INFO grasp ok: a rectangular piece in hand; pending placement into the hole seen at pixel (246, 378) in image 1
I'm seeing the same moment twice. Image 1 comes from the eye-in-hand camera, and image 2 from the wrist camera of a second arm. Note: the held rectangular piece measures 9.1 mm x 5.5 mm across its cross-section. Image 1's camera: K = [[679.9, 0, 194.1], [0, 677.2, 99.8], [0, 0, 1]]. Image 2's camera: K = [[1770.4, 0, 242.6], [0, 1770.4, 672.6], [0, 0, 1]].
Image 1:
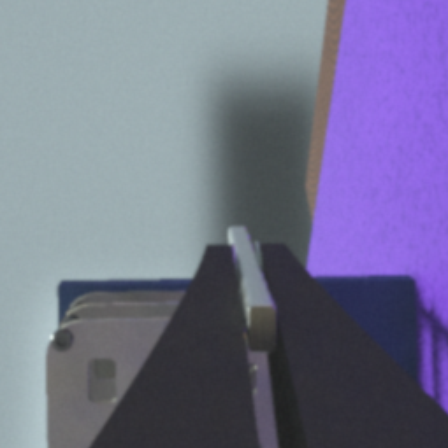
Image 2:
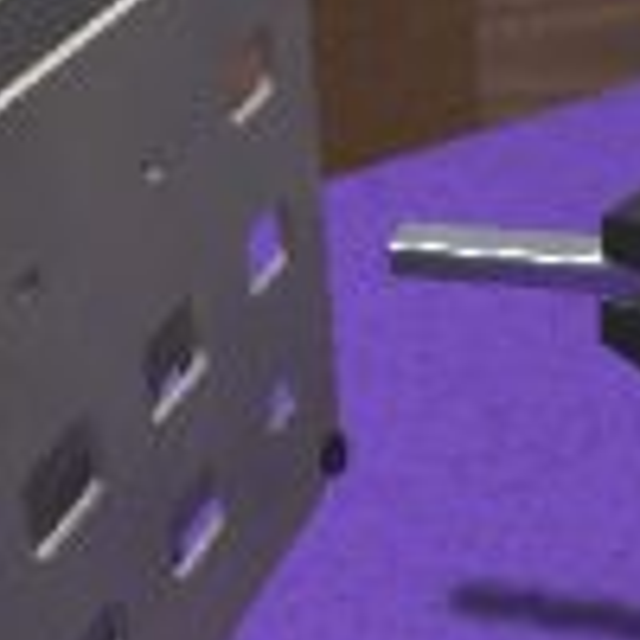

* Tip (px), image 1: [237, 241]
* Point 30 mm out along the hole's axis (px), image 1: [254, 424]
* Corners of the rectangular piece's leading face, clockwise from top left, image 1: [228, 226], [246, 226], [246, 255], [229, 255]
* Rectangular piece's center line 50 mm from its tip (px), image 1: [250, 285]
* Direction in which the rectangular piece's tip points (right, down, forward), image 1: [0.00, 0.00, 1.00]
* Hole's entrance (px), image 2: [286, 401]
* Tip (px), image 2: [398, 248]
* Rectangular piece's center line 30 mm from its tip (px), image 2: [593, 264]
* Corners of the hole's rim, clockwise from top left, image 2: [297, 363], [301, 403], [274, 440], [270, 399]
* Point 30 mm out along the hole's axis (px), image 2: [500, 426]
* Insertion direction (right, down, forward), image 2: [-0.92, -0.17, 0.36]
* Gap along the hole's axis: 1 mm
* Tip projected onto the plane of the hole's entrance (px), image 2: [389, 247]
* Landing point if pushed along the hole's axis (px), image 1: [237, 240]
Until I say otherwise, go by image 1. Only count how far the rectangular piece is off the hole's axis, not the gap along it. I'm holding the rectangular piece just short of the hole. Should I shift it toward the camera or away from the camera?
I should shift it away from the camera.
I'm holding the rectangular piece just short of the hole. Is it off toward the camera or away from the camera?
It's off toward the camera.
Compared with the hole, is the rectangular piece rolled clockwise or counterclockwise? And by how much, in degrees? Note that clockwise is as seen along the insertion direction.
0 degrees
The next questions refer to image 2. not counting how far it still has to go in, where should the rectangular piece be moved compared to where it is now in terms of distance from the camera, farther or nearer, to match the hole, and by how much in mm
nearer, 37 mm
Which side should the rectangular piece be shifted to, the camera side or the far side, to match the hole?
The camera side, 37 mm.
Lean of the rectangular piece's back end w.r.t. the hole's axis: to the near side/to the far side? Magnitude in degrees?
0 degrees
